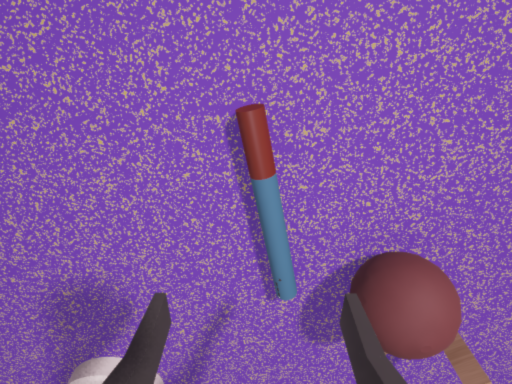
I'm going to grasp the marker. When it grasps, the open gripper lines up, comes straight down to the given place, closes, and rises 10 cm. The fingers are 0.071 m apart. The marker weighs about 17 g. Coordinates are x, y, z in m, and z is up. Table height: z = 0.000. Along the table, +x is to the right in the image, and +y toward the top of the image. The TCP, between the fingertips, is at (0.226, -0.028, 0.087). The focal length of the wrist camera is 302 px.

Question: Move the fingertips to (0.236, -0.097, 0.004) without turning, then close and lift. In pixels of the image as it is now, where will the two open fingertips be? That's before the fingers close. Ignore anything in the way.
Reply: (222, 283) and (316, 283)

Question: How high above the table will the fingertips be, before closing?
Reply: 0.004 m

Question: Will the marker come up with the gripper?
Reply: Yes.
